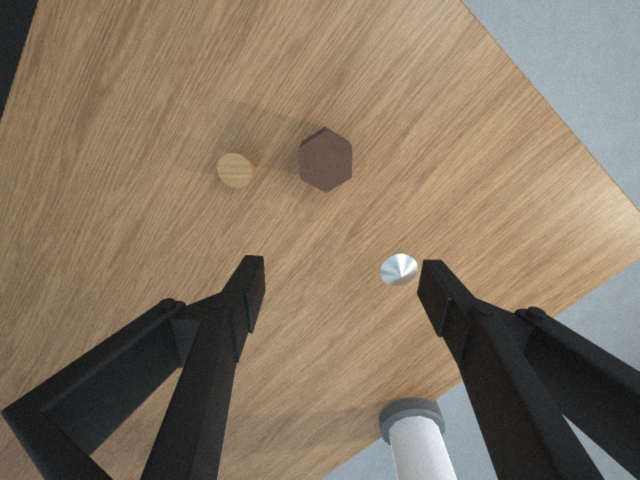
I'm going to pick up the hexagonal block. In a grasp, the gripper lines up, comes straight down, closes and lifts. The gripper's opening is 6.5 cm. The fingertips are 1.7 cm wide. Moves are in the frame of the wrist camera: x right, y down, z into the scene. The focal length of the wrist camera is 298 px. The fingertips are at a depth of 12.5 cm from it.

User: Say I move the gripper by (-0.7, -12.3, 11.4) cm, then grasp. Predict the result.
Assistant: The fingers miss it, and close on air.

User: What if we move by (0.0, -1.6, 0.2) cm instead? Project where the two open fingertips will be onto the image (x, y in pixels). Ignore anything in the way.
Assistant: (265, 234) and (417, 238)

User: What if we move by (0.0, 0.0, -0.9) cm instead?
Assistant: (260, 275) and (427, 279)

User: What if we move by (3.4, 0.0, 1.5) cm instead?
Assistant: (342, 269) and (480, 272)

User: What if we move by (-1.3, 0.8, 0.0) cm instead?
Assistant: (235, 291) and (389, 295)
